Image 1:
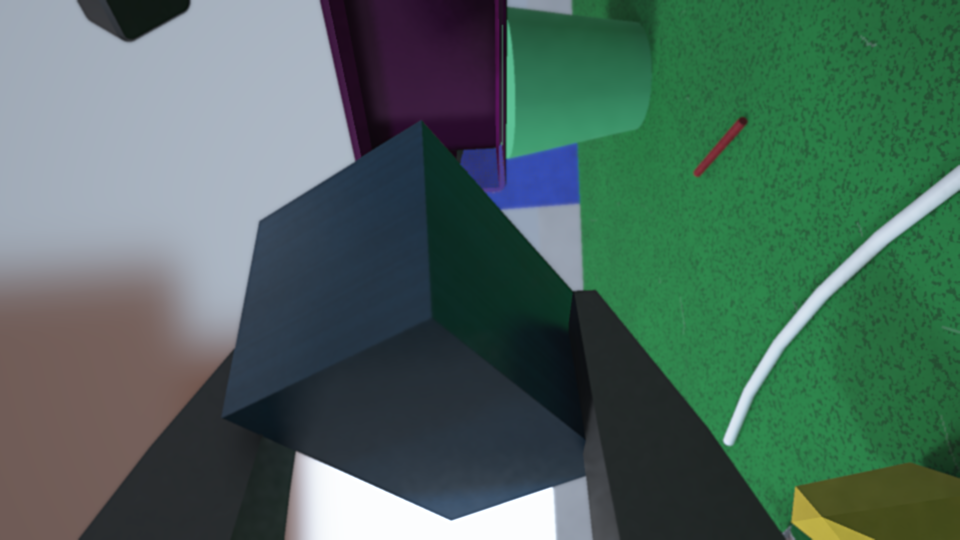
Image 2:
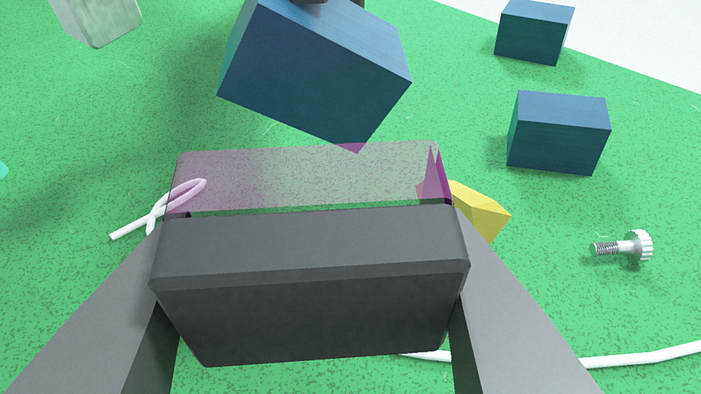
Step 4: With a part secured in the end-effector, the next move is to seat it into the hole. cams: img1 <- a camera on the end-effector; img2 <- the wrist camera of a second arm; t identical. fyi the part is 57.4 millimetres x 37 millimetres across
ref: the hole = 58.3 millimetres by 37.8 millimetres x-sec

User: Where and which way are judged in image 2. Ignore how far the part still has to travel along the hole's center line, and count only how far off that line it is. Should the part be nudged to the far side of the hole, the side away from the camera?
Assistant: No
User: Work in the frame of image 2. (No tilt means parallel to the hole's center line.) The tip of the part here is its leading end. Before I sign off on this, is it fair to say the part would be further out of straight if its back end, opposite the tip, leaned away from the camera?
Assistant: Yes
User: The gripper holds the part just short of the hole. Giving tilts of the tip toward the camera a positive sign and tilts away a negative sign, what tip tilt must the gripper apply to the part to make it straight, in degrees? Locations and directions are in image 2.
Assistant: -3°
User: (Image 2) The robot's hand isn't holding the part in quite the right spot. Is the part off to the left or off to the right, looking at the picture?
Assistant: It's off to the right.
